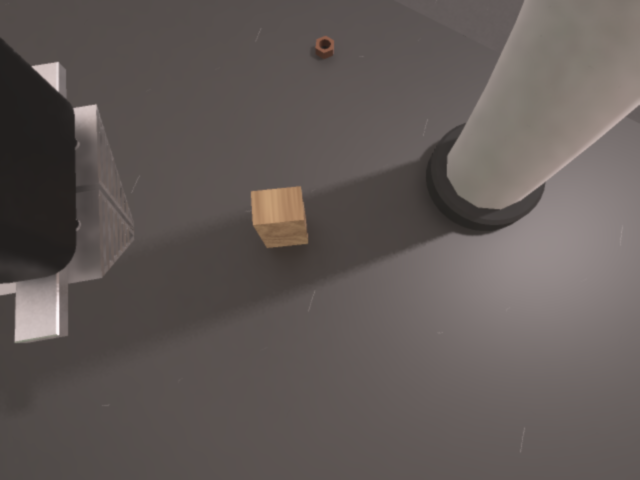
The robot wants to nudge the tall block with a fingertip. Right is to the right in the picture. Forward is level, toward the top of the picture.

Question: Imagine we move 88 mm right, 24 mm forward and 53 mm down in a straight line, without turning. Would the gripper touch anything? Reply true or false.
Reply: true
